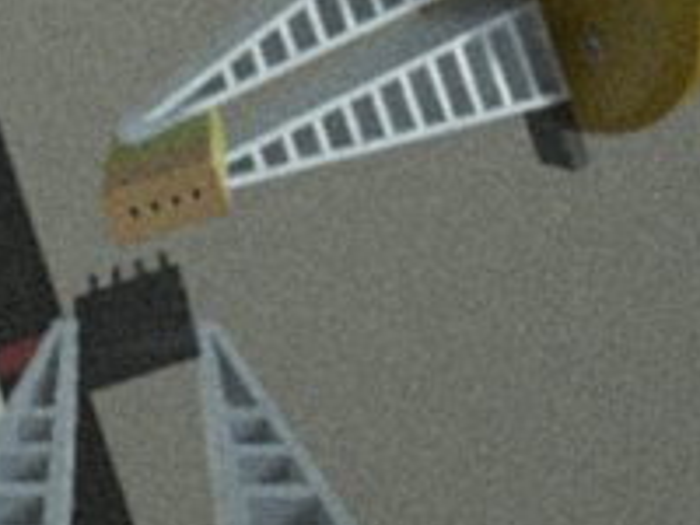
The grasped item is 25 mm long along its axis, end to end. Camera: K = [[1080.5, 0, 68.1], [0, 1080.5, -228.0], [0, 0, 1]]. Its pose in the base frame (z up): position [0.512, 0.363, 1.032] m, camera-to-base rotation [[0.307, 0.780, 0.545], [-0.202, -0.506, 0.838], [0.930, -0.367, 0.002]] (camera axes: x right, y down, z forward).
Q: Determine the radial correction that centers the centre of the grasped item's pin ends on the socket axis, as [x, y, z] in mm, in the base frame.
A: [-0.3, -0.6, 5.1]
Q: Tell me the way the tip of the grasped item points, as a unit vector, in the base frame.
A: [0.55, 0.83, 0.00]
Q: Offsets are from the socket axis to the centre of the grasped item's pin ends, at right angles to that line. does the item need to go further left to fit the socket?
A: no
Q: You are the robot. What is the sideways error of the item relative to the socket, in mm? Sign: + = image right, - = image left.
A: -5 mm
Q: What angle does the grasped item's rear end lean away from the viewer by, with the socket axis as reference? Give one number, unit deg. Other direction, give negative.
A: -3
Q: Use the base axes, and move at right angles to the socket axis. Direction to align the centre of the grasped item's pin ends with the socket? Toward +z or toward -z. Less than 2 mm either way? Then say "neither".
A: +z
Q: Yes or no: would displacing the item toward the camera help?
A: Yes
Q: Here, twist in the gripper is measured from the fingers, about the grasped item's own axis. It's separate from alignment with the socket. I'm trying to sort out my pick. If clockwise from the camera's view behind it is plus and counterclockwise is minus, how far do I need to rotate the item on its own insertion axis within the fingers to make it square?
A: 17°
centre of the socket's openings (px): [164, 204]
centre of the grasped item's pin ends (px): [127, 266]
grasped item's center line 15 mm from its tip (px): [133, 317]
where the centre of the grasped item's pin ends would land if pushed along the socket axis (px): [134, 214]
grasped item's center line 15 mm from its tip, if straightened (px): [120, 322]
